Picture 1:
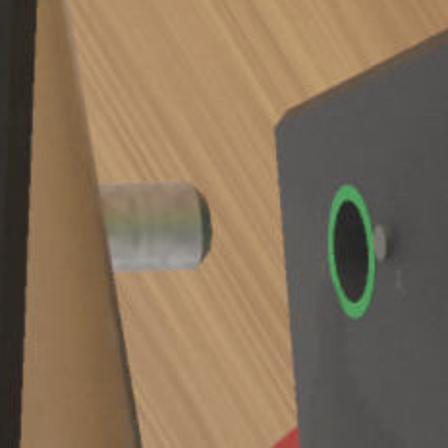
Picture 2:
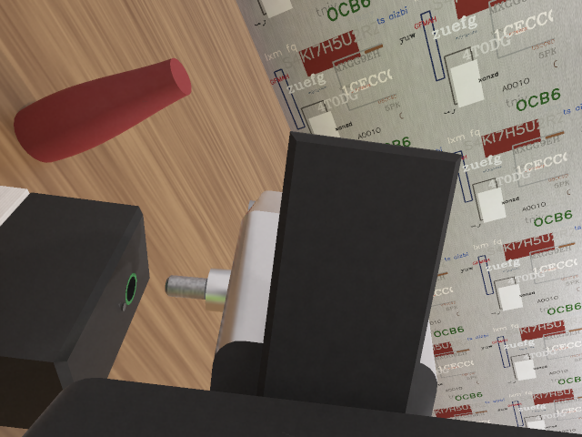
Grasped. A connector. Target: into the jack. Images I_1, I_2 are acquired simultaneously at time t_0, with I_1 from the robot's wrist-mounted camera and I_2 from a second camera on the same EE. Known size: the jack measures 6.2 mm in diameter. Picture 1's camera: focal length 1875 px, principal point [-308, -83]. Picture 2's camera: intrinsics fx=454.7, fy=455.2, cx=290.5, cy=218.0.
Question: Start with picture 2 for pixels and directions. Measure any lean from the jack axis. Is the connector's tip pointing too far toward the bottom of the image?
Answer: Yes
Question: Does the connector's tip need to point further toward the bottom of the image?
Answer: No
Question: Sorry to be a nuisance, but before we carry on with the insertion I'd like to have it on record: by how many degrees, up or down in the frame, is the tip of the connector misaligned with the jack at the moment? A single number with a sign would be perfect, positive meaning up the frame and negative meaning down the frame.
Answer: -2°
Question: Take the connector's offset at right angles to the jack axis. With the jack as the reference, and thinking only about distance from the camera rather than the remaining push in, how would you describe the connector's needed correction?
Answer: Closer to the camera
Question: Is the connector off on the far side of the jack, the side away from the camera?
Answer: Yes
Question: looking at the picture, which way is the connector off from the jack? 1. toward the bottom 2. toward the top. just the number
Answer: 2
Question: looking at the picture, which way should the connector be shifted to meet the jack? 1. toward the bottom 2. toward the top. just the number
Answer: 1
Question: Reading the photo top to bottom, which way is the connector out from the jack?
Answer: Toward the top
